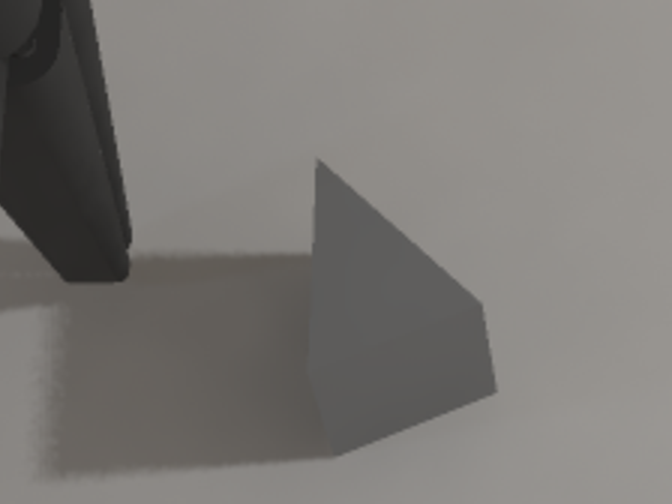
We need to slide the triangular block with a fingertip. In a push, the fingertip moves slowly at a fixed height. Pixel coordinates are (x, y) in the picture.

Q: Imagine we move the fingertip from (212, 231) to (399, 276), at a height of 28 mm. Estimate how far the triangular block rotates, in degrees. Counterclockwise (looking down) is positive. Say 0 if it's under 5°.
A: -41
